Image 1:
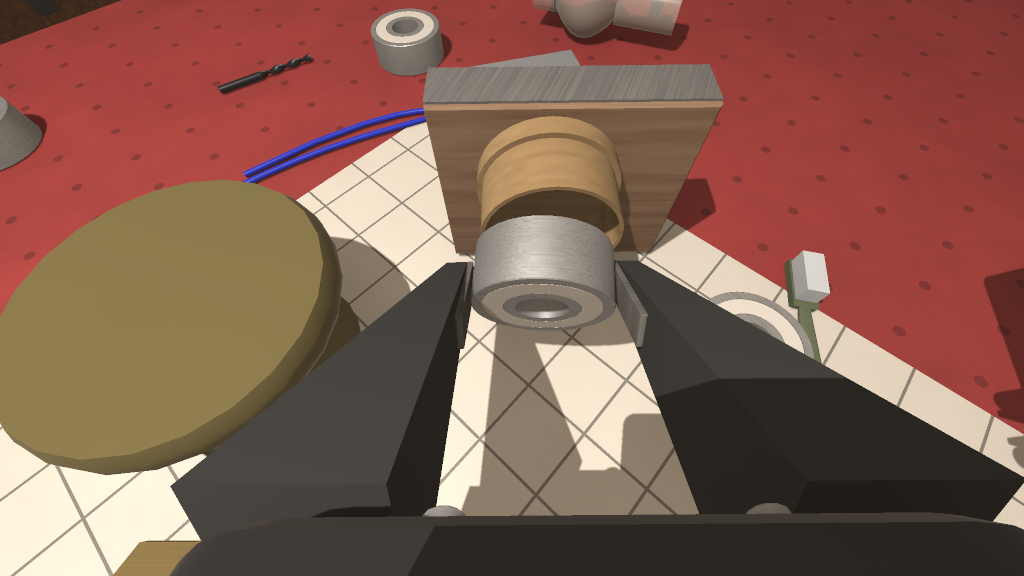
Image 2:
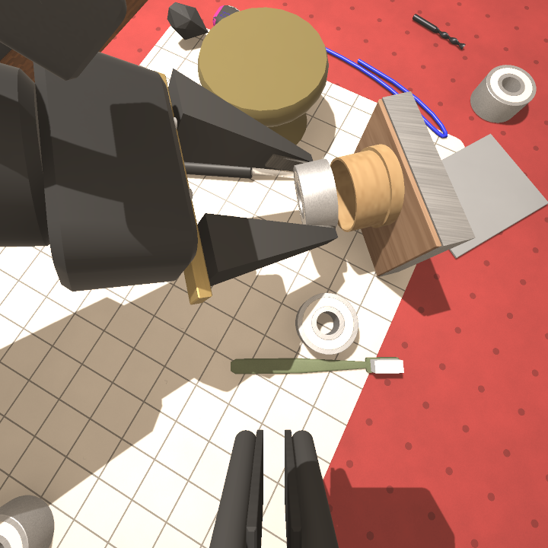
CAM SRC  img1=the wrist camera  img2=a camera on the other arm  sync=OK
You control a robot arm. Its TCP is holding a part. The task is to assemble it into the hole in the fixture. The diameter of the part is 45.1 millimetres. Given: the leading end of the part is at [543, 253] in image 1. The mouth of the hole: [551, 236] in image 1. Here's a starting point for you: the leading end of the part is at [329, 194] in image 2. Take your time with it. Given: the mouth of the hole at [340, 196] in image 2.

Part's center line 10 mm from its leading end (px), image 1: [542, 280]
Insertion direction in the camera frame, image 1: [-0.01, -0.87, 0.49]
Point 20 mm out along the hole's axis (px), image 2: [312, 203]
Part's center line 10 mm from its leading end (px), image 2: [314, 197]
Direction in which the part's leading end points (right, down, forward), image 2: [0.98, -0.20, -0.06]
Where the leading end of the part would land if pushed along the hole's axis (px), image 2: [339, 191]
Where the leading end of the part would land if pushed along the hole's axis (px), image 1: [542, 235]
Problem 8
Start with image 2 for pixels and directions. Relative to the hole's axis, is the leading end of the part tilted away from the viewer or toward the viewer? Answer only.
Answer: Toward
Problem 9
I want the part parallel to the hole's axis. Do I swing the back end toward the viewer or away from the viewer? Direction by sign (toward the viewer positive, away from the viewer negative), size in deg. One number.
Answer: +7
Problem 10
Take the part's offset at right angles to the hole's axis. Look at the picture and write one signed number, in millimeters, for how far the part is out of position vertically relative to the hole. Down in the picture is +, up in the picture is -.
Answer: -3 mm
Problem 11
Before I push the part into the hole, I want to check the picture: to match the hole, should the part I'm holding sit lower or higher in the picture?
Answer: lower
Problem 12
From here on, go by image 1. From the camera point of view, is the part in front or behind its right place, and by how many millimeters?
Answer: In front, 1 mm
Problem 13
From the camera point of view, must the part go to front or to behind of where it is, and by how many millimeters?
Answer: To behind, 1 mm
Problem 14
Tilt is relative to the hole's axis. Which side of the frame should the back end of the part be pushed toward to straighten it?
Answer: Right
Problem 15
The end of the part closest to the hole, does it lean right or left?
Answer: It leans right.
